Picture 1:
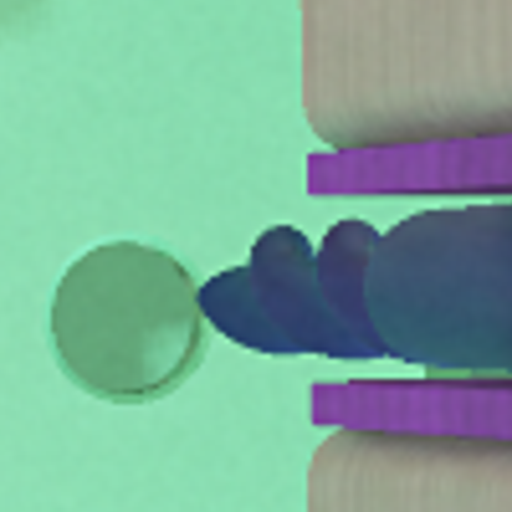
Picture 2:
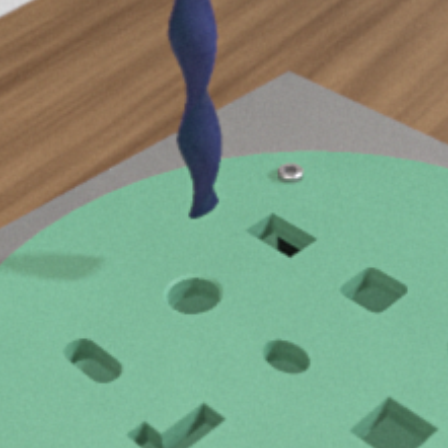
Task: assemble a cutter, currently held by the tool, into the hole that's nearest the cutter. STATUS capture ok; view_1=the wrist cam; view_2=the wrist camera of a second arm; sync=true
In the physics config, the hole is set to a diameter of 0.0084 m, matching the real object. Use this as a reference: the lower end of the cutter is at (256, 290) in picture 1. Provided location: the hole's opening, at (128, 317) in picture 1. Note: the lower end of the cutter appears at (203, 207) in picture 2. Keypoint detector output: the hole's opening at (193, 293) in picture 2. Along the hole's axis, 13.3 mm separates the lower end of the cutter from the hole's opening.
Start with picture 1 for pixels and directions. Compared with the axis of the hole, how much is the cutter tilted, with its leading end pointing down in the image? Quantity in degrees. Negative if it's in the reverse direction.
0

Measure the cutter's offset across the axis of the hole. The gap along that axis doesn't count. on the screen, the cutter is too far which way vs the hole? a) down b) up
b

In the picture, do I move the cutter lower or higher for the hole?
Move it lower in the picture.

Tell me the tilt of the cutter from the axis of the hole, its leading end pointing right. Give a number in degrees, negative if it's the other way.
-1
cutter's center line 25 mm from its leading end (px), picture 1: (361, 289)
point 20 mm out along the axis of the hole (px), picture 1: (187, 320)
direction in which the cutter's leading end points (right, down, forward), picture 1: [-0.14, 0.01, 0.99]
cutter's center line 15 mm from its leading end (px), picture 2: (198, 120)
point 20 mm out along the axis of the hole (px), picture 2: (183, 188)
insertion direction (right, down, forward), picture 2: [0.03, 0.72, 0.69]
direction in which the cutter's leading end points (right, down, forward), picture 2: [0.02, 0.73, 0.69]
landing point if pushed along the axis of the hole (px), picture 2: (208, 274)
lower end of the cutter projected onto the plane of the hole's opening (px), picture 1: (213, 291)

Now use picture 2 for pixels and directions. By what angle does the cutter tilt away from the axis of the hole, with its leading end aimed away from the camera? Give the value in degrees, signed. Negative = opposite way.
0
